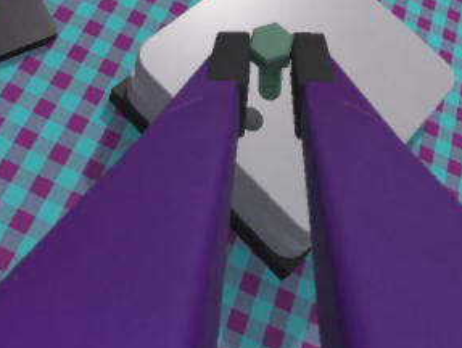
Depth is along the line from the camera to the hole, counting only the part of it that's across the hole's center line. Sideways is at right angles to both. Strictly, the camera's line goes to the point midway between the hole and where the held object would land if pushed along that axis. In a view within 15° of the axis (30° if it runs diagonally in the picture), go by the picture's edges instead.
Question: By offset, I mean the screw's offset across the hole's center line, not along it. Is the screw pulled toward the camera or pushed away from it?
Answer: pulled
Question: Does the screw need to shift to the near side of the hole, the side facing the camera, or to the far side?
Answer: far
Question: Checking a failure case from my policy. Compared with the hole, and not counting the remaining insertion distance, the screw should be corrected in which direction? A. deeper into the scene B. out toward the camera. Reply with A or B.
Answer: A
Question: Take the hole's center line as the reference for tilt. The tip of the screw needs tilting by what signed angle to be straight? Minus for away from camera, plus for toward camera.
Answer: +12°
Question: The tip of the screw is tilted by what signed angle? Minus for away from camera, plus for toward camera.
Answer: -12°
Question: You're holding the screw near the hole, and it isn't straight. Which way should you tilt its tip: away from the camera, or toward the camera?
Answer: toward
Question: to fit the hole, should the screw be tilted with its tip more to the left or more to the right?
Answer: left
